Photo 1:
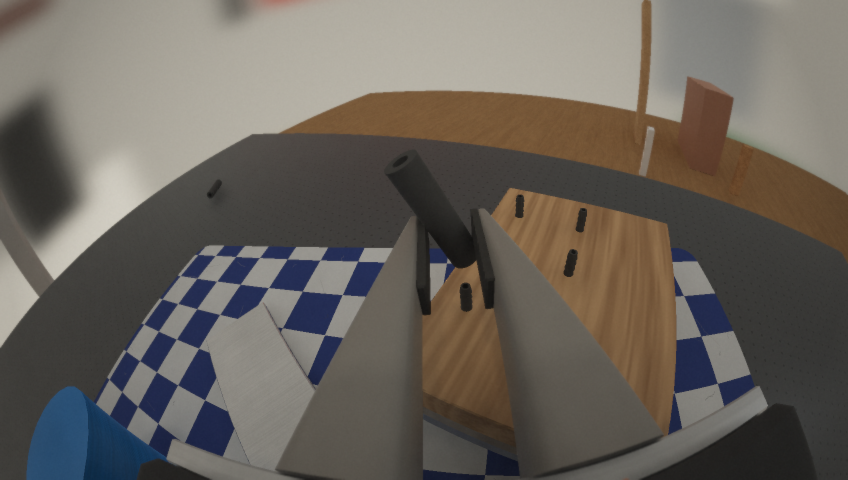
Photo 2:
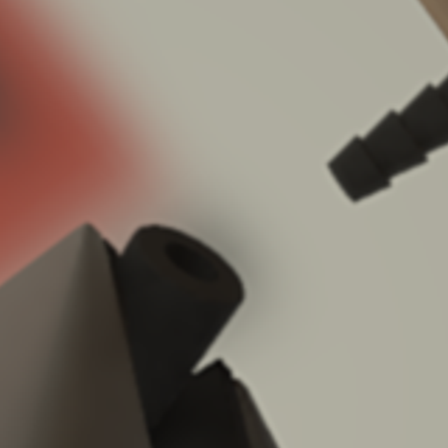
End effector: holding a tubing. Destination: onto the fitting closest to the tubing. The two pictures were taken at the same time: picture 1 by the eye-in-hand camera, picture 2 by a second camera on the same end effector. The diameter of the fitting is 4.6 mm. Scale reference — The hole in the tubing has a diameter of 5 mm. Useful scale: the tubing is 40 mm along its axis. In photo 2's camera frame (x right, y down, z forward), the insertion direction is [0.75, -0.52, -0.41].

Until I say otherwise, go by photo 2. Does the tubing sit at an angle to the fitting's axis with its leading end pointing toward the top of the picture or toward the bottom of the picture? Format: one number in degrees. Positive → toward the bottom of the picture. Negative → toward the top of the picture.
-20

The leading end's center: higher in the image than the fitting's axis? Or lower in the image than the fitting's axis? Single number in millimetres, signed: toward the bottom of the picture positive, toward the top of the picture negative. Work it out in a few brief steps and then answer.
Leading end at (191, 262), fitting at (340, 183)
Gap along the axis ≈ 12.8 mm
Pushed straight on, it lands at (329, 165)
Its miss has a component of 20.6 px toward the top of the picture
Scale that way ≈ 13.35 px/mm
Offset = 20.6 / 13.35 = 1.5 mm
So: -1.5

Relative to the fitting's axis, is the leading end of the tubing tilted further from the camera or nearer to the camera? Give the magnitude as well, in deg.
11 degrees nearer

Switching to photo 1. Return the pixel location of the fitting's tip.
(465, 286)

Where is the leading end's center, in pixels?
(466, 256)

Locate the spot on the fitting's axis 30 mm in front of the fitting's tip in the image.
(460, 216)

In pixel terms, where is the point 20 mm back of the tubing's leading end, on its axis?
(436, 213)

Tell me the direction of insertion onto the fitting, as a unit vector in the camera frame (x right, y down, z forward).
[0.14, 0.78, 0.61]

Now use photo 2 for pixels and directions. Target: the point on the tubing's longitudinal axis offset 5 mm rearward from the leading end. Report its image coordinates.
(160, 309)

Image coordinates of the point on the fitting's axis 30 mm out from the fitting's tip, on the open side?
(36, 391)

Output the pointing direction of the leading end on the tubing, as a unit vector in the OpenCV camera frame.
[0.44, -0.72, -0.54]

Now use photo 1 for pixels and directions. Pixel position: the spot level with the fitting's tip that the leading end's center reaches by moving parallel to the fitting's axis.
(467, 282)

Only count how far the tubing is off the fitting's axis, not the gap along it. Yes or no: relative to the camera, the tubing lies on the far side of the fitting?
Yes
